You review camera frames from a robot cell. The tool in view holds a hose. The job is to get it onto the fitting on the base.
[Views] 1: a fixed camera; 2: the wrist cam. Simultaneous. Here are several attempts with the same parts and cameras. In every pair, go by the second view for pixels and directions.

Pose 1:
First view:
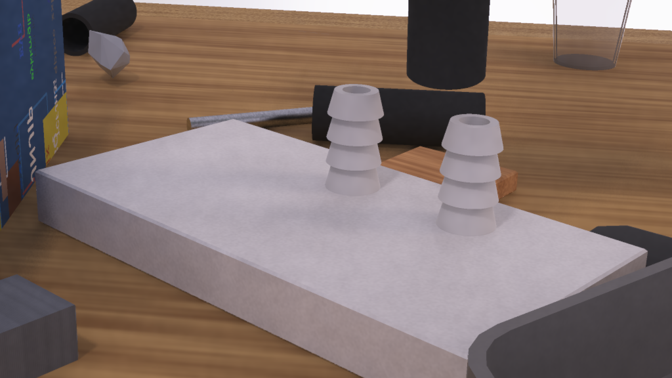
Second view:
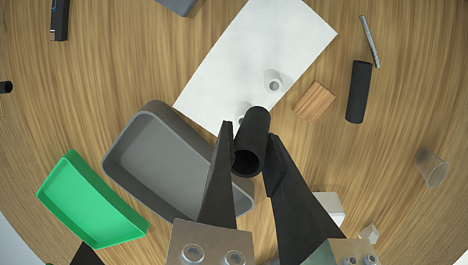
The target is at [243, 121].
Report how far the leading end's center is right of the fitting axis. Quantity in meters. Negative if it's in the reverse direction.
0.010
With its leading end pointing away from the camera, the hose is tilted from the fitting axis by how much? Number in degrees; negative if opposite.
2
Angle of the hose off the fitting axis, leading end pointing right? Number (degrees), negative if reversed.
8
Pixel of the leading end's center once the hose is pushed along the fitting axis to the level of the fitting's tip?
[257, 113]

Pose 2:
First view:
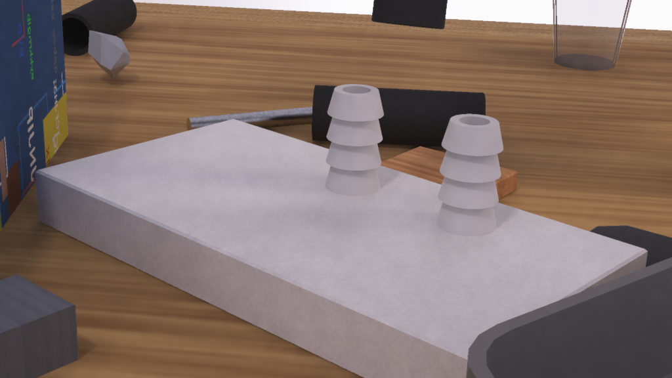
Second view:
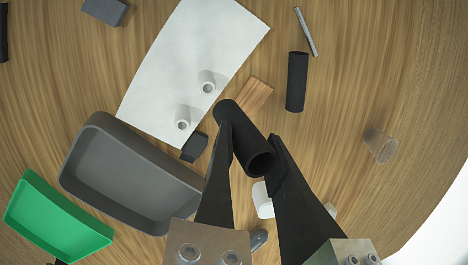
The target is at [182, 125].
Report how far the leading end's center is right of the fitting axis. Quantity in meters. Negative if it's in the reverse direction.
0.029
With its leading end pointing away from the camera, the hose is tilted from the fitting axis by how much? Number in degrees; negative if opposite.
-4
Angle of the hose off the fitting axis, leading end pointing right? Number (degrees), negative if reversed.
-11
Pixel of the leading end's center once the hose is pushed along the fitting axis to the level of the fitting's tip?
[222, 102]

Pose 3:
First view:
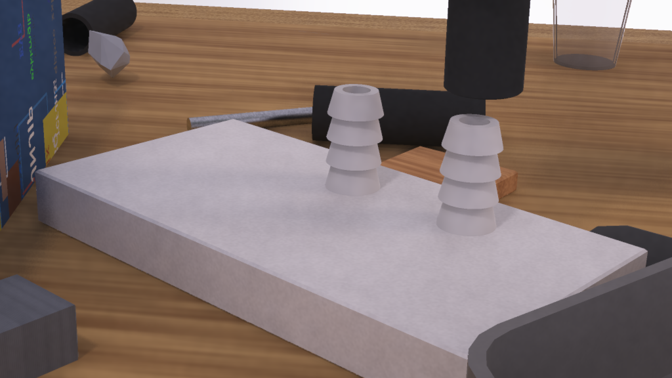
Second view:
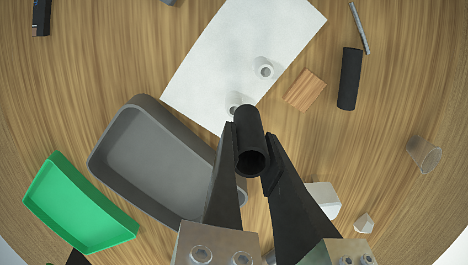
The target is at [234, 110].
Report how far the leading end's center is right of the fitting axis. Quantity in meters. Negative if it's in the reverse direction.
0.008
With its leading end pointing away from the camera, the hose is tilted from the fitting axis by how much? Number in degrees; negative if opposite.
1
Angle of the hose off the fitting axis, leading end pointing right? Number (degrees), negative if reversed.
2
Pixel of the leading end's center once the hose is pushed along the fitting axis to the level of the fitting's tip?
[246, 113]

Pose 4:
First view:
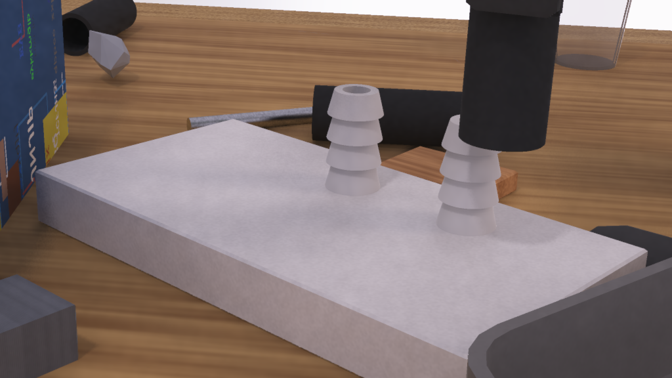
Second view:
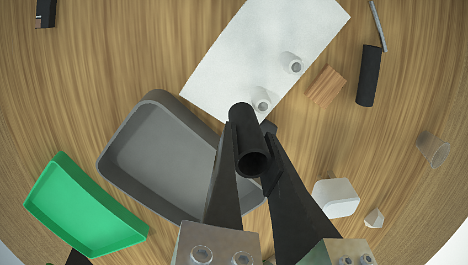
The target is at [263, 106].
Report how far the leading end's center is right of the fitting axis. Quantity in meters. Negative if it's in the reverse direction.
-0.014
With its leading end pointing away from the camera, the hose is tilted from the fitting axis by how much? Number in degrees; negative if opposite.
-1
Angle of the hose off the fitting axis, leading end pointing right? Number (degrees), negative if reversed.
-2
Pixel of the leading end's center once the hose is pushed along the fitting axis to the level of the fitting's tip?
[241, 113]

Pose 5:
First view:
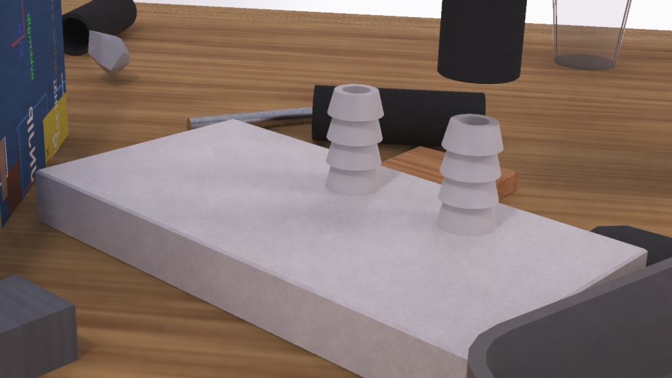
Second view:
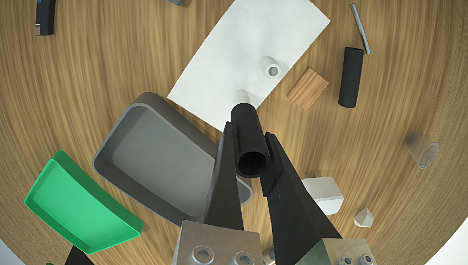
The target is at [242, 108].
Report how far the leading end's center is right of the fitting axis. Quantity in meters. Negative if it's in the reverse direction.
0.000
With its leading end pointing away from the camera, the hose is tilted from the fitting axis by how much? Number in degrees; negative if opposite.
0
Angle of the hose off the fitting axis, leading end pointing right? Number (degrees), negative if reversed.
0
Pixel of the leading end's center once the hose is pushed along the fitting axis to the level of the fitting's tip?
[242, 108]
